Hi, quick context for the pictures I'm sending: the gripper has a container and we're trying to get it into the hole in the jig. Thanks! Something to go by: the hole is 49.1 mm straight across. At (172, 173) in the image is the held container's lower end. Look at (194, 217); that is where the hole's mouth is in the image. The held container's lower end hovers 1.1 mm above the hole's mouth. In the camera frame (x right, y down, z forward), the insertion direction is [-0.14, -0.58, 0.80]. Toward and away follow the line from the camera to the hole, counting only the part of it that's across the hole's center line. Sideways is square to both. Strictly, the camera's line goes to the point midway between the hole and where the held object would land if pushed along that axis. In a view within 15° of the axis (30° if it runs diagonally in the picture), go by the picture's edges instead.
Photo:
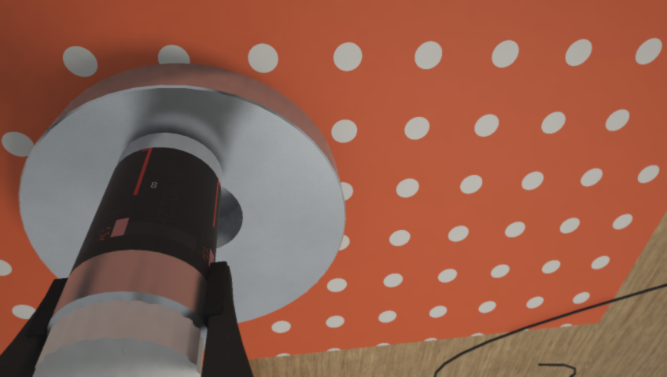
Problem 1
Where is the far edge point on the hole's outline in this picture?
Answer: (185, 250)

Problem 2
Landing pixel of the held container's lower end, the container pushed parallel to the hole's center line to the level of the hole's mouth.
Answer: (172, 171)

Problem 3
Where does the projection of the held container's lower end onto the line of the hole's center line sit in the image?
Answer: (194, 218)

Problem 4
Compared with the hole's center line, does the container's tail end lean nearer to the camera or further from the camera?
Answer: further

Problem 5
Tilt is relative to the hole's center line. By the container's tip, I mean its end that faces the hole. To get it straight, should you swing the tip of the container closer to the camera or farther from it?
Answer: farther

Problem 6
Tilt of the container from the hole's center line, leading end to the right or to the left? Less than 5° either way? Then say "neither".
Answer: neither

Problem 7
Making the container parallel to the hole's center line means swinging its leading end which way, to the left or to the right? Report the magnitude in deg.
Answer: right, 1°

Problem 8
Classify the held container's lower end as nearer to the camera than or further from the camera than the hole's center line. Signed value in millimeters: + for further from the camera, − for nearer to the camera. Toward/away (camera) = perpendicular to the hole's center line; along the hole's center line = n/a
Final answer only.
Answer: -25

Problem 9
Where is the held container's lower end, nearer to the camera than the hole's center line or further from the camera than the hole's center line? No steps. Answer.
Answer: nearer
